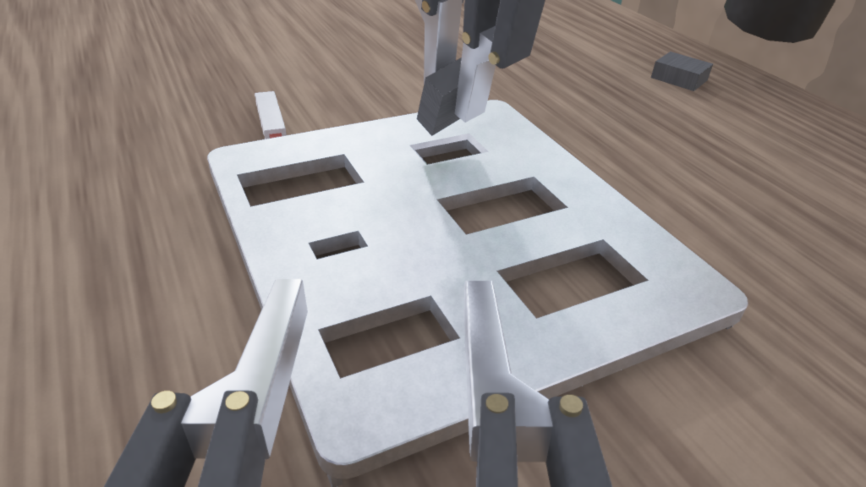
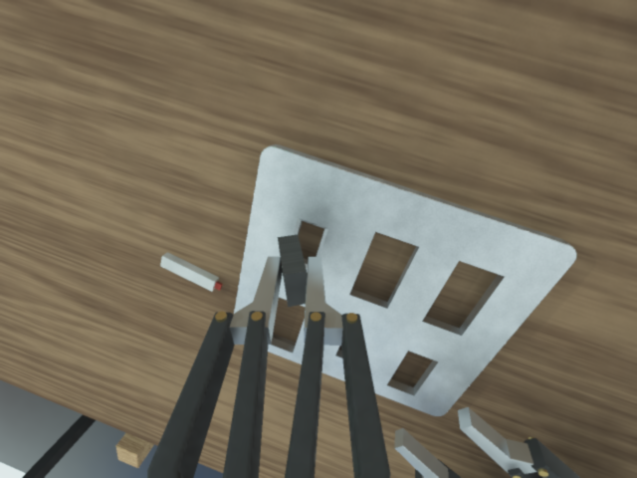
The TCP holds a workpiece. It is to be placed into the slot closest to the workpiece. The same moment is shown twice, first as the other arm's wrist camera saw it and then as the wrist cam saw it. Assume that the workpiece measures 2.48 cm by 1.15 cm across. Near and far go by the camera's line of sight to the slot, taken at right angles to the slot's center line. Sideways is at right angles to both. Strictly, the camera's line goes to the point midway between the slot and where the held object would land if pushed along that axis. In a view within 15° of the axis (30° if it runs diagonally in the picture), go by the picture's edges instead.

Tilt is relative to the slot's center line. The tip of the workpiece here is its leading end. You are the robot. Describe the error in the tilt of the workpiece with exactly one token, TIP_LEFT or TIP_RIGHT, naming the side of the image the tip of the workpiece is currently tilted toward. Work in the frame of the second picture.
TIP_LEFT
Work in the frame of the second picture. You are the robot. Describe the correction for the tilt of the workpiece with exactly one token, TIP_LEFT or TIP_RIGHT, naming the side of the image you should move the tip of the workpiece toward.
TIP_RIGHT
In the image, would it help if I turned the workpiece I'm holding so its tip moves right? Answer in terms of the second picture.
Yes
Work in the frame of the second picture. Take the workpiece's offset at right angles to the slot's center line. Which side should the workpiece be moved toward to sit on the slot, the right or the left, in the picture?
right
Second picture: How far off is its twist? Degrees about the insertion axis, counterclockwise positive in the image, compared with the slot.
+16.5
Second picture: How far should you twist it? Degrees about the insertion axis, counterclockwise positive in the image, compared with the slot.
-16.5
